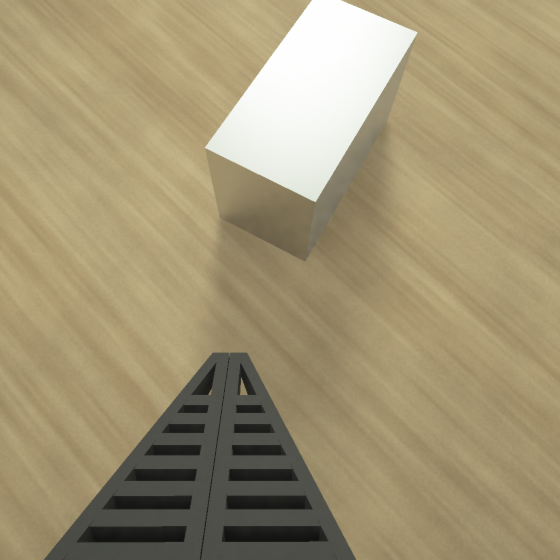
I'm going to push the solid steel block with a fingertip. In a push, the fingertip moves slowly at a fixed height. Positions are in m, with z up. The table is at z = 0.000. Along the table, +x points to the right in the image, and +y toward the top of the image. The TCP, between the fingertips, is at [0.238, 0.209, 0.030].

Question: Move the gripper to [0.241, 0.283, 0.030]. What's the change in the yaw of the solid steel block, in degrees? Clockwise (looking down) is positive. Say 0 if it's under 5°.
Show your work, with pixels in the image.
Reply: The push goes from [230, 358] to [248, 110].
In the image, it goes mostly up.
The center of mass is at [311, 131]. Projected to the push's height, it's at [314, 108].
The push's line passes left of the center of mass.
Pushing up, left of the center of mass, turns it clockwise.
Answer: 22

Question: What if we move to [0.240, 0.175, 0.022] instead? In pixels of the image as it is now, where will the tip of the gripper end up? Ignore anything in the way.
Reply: [233, 511]
